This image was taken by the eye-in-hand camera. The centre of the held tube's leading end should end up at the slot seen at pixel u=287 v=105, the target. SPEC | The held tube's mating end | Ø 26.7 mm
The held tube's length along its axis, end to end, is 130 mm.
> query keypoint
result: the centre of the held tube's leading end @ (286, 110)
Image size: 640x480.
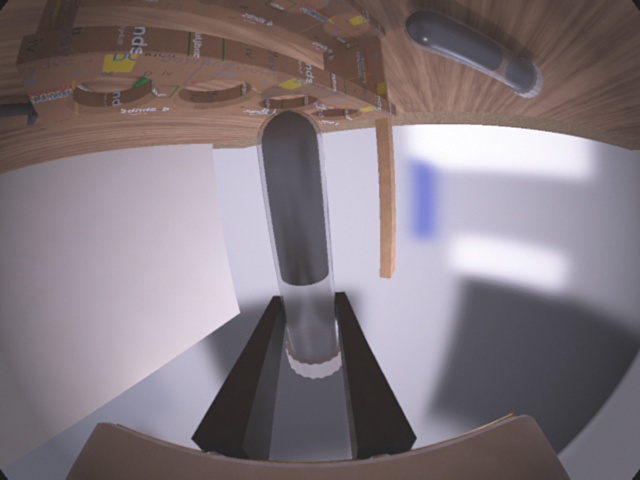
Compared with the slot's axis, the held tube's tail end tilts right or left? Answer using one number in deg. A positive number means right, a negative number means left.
1.5
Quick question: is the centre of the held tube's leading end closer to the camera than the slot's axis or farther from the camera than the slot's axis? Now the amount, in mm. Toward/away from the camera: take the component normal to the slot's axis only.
15.2 mm closer
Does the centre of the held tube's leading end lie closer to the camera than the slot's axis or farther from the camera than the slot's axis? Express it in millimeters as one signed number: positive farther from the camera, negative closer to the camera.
-15.2
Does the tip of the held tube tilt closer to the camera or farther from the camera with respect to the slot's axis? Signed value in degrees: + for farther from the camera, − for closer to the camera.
-5.2
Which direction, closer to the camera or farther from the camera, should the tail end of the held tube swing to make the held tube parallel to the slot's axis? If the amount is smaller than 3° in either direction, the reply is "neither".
Closer
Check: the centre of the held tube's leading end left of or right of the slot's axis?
Left
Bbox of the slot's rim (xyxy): [258, 96, 317, 112]
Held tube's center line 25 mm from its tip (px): (292, 170)
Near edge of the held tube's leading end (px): (286, 109)
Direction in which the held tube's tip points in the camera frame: [-0.09, -0.93, -0.37]
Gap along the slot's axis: 6.4 mm
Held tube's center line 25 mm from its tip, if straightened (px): (291, 170)
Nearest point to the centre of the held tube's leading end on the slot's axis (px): (288, 118)
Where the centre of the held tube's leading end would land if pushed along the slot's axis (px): (285, 95)
